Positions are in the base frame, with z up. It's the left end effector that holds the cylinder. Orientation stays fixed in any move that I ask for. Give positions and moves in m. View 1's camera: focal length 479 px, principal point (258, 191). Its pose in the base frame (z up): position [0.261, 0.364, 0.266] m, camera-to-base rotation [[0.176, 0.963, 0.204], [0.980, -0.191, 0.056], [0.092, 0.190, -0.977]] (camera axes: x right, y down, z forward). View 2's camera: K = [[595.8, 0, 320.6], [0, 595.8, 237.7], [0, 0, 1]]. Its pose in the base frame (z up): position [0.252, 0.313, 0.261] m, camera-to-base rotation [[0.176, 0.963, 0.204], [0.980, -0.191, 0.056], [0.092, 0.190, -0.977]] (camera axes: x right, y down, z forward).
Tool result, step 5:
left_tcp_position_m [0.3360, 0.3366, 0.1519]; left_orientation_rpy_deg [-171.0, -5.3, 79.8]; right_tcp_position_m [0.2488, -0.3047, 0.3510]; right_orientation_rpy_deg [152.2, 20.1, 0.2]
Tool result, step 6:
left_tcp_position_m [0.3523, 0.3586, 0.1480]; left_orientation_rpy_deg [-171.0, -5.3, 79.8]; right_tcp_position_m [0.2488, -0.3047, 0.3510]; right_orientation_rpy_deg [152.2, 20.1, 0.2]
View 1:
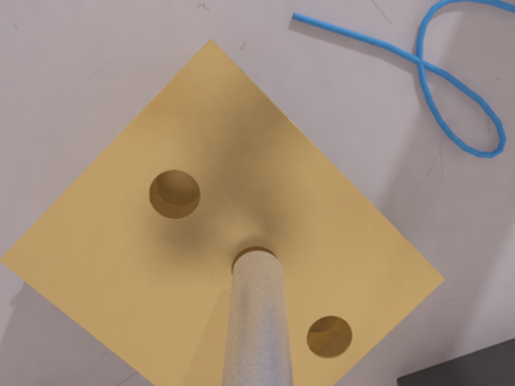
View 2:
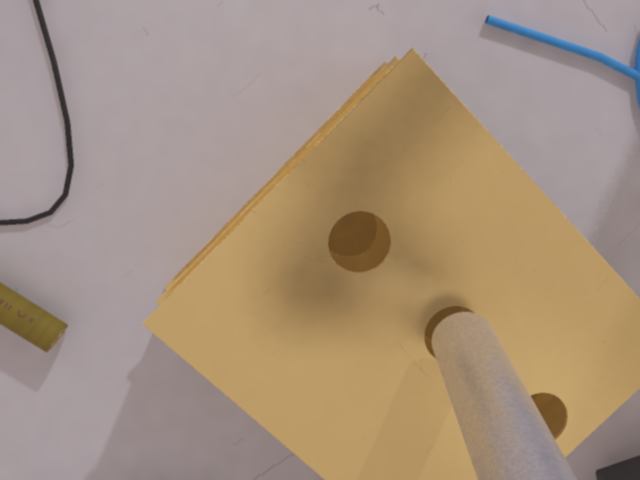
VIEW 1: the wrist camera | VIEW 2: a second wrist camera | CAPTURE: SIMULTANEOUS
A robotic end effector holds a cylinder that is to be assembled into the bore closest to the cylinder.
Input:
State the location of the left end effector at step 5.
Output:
[0.3360, 0.3366, 0.1519]

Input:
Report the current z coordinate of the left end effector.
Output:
0.1480 m

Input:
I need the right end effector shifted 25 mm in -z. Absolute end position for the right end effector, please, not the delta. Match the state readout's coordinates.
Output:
[0.2488, -0.3047, 0.3260]
